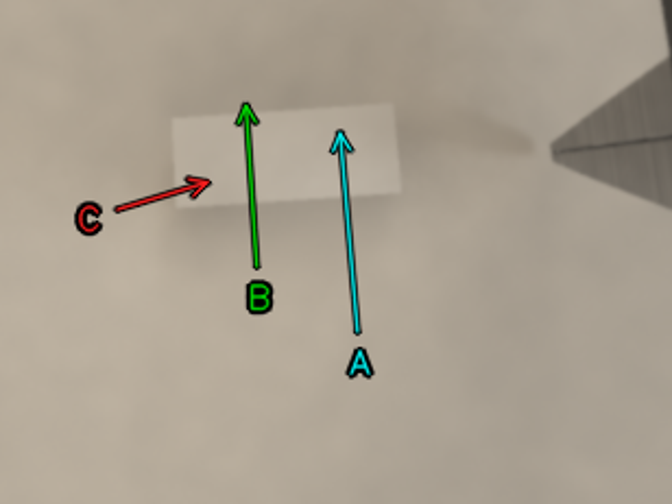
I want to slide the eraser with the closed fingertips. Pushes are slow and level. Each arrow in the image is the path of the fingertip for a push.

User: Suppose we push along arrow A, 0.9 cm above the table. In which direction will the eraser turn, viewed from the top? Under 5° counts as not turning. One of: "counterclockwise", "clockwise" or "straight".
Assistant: counterclockwise

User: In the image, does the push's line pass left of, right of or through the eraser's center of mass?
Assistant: Right of it

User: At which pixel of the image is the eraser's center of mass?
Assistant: [284, 156]

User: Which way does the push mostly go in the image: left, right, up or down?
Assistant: up
